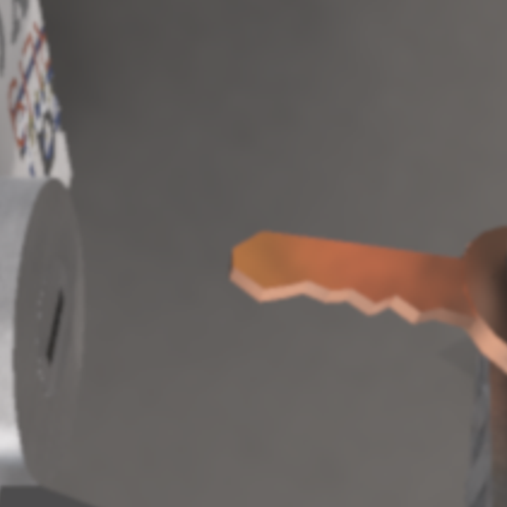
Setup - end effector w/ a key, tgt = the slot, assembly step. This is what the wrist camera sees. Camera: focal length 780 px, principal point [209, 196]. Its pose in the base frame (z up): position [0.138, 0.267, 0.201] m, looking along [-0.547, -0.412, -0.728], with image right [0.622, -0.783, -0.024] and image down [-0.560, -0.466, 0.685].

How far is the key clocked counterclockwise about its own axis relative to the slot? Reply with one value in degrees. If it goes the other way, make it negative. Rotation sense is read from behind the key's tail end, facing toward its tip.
+2.3
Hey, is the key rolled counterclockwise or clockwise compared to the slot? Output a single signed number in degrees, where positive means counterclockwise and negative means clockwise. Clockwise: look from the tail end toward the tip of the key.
+2.3
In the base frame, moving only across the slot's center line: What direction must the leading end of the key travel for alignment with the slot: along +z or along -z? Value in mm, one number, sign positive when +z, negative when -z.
+3.0
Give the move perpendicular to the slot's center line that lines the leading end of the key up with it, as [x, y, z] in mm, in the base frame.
[-4.9, -4.1, 3.0]
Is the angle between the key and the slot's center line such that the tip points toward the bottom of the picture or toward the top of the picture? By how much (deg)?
6.9° up
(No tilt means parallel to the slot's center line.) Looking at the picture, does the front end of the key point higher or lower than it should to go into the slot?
higher
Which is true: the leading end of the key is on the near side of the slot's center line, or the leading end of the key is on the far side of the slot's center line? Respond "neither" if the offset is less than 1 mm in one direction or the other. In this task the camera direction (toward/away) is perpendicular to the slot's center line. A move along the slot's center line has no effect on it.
near side
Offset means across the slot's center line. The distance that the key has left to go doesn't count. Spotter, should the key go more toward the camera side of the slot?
No
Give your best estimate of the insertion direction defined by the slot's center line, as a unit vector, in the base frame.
[-0.64, 0.77, 0.00]
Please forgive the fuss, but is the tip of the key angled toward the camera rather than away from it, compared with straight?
Yes
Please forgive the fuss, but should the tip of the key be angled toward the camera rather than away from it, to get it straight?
No
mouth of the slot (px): [55, 326]
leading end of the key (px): [231, 263]
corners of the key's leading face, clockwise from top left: [233, 248], [233, 267], [229, 278], [230, 259]
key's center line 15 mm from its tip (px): [378, 282]
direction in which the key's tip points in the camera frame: [-0.99, -0.14, -0.10]
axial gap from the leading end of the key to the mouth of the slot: 18.1 mm
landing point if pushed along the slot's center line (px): [50, 262]
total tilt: 11.0°
